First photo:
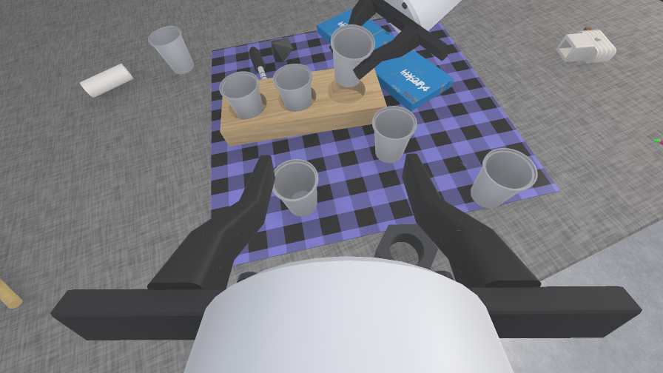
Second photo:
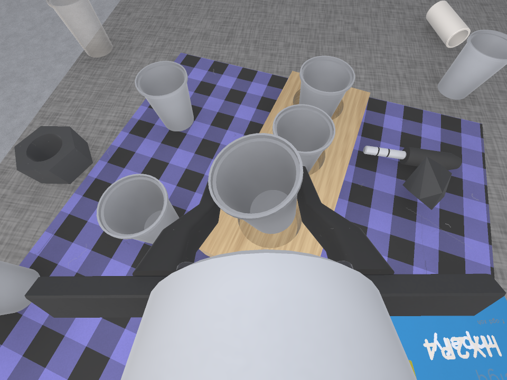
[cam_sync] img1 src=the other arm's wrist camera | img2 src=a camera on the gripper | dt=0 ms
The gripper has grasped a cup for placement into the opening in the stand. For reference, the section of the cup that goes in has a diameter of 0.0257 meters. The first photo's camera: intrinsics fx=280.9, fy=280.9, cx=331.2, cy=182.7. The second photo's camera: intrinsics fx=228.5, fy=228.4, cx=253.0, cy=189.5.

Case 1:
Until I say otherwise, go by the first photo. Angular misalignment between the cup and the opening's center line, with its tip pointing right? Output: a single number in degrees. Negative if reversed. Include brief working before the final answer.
Tip at [347, 76]
30 mm back along its center line: [351, 52]
If it were straight, that would be at [347, 47]
The difference has a component of 3.9 px right
At about 1.16 px/mm, that's 3.9 / 1.16 = 3.4 mm
Its tail end leans asin(3.4 / 30) = 7° that way, so its tip points left
So: -7
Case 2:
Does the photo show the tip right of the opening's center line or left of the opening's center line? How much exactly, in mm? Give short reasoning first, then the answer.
Tip at [347, 76], opening at [346, 89]
Gap along the axis ≈ 15.3 mm
Pushed straight in, it lands at [348, 88]
Its miss has a component of 1.8 px right
Scale that way ≈ 0.99 px/mm
Offset = 1.8 / 0.99 = 1.8 mm
So: right, 1.8 mm
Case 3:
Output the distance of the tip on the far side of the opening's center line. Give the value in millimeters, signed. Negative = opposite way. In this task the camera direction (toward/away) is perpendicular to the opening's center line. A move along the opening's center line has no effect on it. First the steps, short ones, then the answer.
The first photo: tip at [347, 76], opening at [346, 89]
The second photo: tip at [271, 210], opening at [269, 215]
Let g be the gap along the axis, d the offset away from the first photo's camera, and s the offset to the right in the first photo
s ≈ 1.8 mm
In the first photo it looks 12.3 mm out along the axis: 0.74 g + 0.67 d = 12.3
In the second photo it looks 0.7 mm across the axis (right is positive): 0.93 d - 0.37 s = 0.7
Solving: g = 15.3 mm, d = 1.5 mm
So: +1.5
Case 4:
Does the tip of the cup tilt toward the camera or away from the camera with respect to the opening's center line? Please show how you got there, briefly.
Tip at [347, 76]
30 mm back along its center line: [351, 52]
If it were straight, that would be at [347, 47]
The difference has a component of 4.3 px toward the camera
At about 0.74 px/mm, that's 4.3 / 0.74 = 5.8 mm
Its tail end leans asin(5.8 / 30) = 11° that way, so its tip points away from the camera
So: away
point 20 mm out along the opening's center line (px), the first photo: [345, 73]
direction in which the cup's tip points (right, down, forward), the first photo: [-0.05, 0.31, 0.95]
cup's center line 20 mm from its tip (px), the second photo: [264, 195]
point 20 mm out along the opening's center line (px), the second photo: [271, 203]
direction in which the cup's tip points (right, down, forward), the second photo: [0.23, 0.42, 0.88]
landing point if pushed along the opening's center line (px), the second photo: [270, 219]
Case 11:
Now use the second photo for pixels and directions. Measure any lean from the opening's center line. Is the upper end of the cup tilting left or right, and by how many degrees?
Left, 13 degrees
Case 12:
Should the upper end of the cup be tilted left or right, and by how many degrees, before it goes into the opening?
Right, 13 degrees
